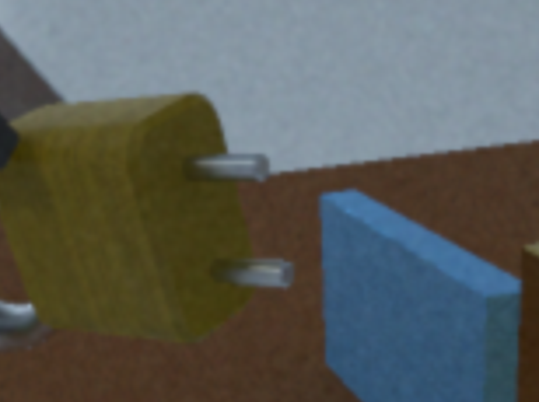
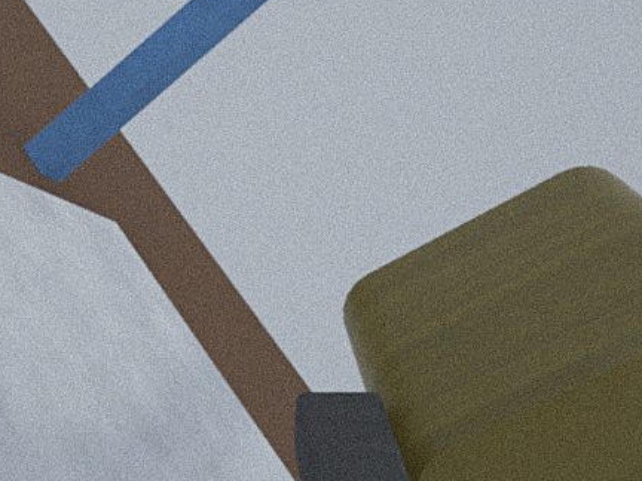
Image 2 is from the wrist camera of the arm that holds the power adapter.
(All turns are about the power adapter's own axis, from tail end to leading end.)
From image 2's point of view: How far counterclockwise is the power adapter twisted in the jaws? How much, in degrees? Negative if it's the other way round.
31
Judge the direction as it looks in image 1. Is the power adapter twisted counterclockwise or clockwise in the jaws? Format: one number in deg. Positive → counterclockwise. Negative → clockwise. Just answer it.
-31
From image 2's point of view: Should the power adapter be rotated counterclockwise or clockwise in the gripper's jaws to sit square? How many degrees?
clockwise, 31°
